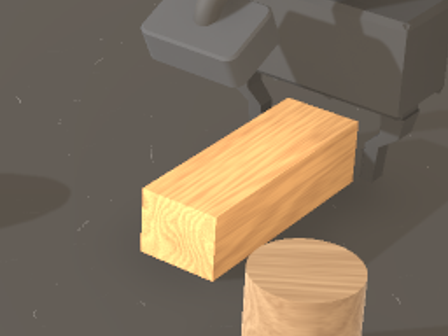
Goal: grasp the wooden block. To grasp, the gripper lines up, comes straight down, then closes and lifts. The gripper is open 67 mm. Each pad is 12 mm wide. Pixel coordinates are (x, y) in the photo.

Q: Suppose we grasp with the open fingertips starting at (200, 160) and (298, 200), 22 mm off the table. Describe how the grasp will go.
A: It's held firmly, and lifts cleanly.
